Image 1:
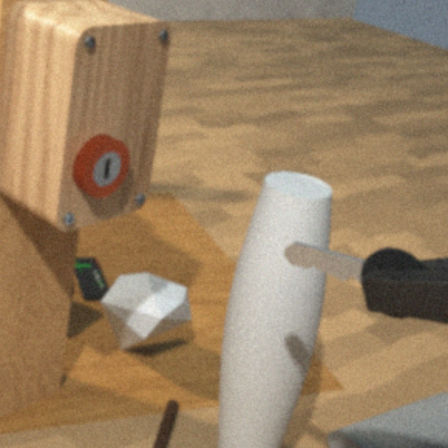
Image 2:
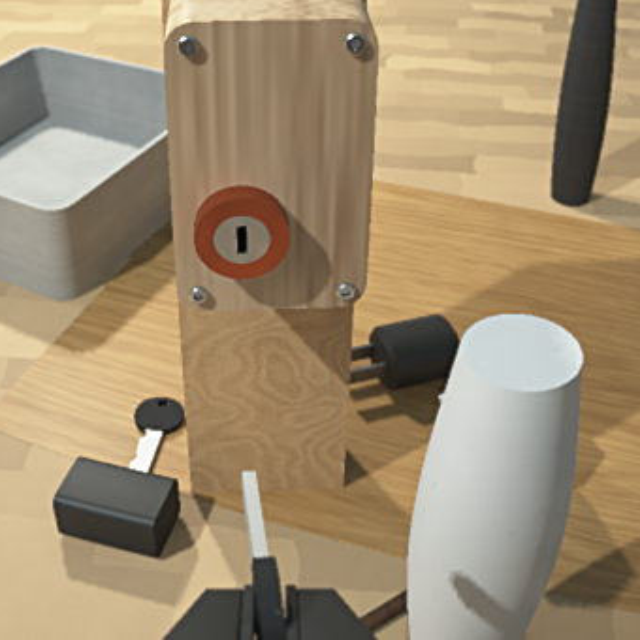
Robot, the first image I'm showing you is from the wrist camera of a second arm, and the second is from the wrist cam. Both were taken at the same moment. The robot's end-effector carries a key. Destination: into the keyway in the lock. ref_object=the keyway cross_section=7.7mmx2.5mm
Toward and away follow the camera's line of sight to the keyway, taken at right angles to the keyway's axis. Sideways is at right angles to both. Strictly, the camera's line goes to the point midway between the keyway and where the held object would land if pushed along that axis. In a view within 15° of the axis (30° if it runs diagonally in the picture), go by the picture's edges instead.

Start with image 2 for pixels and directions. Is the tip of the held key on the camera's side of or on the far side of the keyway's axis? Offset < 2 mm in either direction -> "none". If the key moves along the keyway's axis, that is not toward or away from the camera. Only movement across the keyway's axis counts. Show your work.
Image 2: tip at x=247, y=478, keyway at x=241, y=240
Image 1: tip at x=285, y=251, keyway at x=107, y=168
Let g be the gap along the axis, d the offset away from image 2's camera, and s the offset to the right in image 2
s ≈ -0.5 mm
In image 2 it looks 40.8 mm out along the axis: 0.54 g + 0.84 d = 40.8
In image 1 it looks -3.0 mm across the axis (down is positive): 0.87 d - 0.5 s = -3.0
Solving: g = 81.4 mm, d = -3.7 mm
Answer: camera's side
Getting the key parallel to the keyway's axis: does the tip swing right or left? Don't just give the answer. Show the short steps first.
Tip at x=247, y=478
30 mm back along its center line: x=265, y=598
If it were straight, that would be at x=253, y=619
The difference has a component of 12.7 px right
At about 6.82 px/mm, that's 12.7 / 6.82 = 1.9 mm
Its rear end leans asin(1.9 / 30) = 4° that way, so its tip points left
Answer: right
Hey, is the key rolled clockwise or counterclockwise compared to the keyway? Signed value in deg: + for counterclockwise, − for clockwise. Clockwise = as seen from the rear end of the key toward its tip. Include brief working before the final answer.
Across its tip, its midline runs from x=241, y=478 to x=254, y=477
Matched to the keyway, that would run from x=241, y=478 to x=254, y=477
So it's rolled about 0°
Answer: 0
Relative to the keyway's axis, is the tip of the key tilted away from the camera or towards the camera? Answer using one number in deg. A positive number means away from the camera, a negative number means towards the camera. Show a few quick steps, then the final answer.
Tip at x=247, y=478
30 mm back along its center line: x=265, y=598
If it were straight, that would be at x=253, y=619
The difference has a component of 18.5 px towards the camera
At about 3.89 px/mm, that's 18.5 / 3.89 = 4.8 mm
Its rear end leans asin(4.8 / 30) = 9° that way, so its tip points away from the camera
Answer: 9
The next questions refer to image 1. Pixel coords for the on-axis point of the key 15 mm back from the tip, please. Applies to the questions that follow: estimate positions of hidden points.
x=329, y=263
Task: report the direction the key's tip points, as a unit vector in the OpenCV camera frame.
[-0.76, -0.12, 0.64]
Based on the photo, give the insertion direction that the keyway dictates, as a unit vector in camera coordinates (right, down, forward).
[-0.71, -0.28, 0.65]
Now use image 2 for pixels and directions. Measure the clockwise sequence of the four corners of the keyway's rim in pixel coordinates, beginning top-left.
x=236, y=226, x=246, y=226, x=247, y=253, x=237, y=253
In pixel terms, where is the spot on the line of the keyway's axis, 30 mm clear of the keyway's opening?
x=244, y=316
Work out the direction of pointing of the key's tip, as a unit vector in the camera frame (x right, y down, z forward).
[-0.10, -0.30, 0.95]
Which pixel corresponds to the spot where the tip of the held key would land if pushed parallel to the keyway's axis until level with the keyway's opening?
x=239, y=226
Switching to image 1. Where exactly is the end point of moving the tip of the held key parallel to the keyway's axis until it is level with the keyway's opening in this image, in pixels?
x=107, y=159
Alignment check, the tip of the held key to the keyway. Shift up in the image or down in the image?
down
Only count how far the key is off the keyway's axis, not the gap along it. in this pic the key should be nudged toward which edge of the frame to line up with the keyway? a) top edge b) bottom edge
b
